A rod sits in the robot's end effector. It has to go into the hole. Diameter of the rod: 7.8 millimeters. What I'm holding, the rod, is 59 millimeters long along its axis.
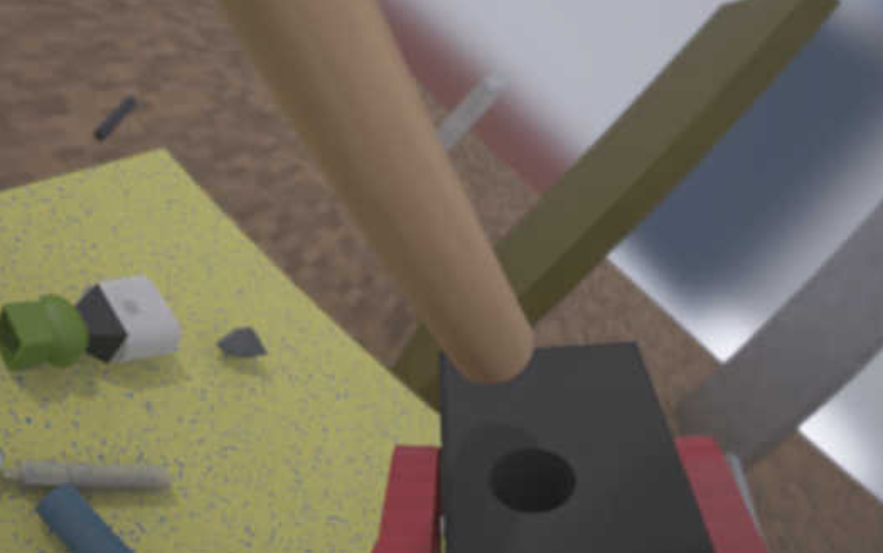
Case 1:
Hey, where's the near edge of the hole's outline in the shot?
[531, 513]
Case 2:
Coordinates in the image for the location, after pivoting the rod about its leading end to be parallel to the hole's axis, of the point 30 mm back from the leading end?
[504, 42]
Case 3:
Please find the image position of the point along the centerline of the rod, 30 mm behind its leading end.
[370, 136]
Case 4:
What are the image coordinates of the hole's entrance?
[532, 479]
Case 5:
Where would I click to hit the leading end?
[495, 351]
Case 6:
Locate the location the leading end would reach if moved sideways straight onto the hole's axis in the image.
[539, 409]
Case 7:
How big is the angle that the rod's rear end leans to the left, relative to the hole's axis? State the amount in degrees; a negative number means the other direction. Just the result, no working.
15
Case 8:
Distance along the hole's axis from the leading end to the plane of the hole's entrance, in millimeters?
10.0 mm
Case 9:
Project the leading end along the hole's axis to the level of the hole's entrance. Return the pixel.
[493, 421]
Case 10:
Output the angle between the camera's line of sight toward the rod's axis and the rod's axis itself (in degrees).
31°
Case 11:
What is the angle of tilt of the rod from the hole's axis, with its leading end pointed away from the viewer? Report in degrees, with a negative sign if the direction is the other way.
23
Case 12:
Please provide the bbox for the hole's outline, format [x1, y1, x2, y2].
[488, 448, 576, 513]
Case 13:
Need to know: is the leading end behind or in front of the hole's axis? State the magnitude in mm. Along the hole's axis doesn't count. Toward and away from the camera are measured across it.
Behind, 7.5 mm
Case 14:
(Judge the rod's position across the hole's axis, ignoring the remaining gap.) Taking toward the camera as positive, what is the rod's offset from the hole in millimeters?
-7.5 mm
